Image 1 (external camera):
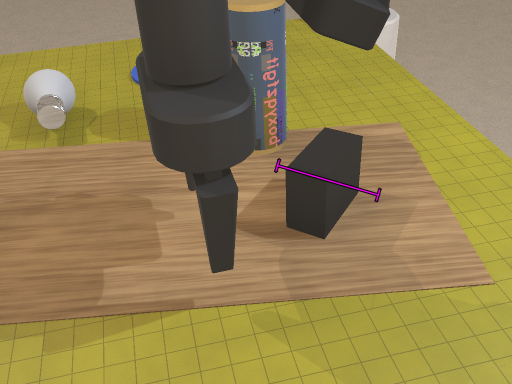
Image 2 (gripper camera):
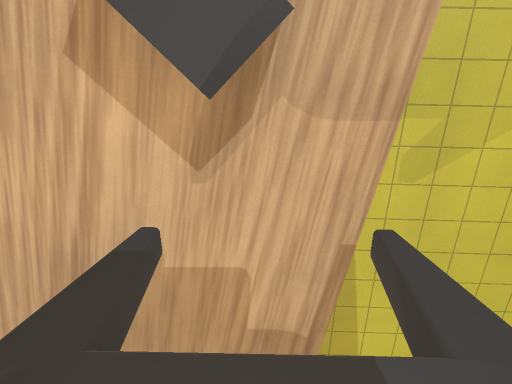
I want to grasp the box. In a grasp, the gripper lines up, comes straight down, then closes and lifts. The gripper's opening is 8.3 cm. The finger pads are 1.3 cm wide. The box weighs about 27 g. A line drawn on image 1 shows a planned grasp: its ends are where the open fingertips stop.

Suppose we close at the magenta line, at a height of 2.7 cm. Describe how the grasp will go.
It's held firmly, and lifts cleanly.
